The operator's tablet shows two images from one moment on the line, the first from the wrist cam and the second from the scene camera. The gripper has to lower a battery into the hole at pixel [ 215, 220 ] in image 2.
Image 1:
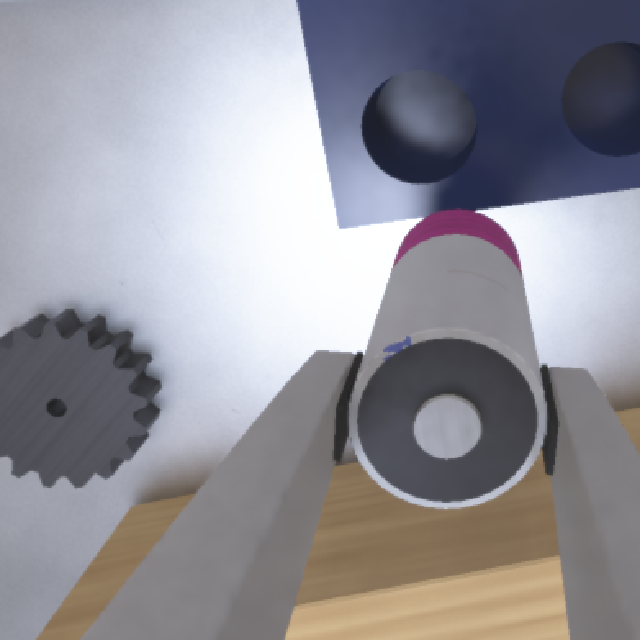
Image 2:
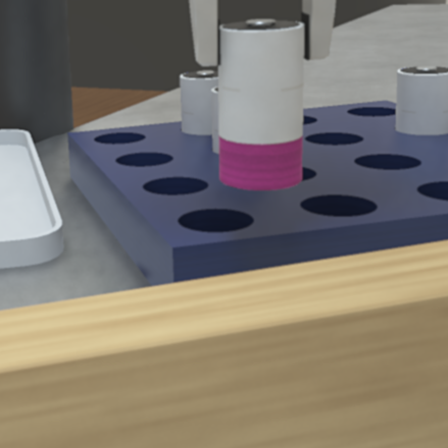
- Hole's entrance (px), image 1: (419, 128)
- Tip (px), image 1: (457, 268)
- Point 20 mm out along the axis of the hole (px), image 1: (410, 144)
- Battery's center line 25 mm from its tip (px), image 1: (453, 328)
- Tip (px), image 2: (260, 179)
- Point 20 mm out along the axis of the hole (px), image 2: (214, 166)
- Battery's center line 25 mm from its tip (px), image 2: (260, 103)
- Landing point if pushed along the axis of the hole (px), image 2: (260, 242)
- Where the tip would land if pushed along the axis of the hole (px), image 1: (460, 234)
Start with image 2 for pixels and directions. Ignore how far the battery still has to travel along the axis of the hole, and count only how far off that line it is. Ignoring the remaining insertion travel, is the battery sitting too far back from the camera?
No.
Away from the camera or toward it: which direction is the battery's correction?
Away from the camera.
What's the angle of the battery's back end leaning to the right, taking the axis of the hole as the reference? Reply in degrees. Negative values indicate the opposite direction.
+1
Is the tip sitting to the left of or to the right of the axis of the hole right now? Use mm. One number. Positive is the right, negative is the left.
+15.1
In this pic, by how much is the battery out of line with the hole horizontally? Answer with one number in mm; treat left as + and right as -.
-15.1 mm
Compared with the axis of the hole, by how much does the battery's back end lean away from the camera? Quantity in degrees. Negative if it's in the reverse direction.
-1
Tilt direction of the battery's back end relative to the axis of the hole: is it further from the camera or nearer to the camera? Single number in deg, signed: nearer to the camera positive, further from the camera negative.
+1
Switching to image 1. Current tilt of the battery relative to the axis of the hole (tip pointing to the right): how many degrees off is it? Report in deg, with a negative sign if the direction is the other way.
0
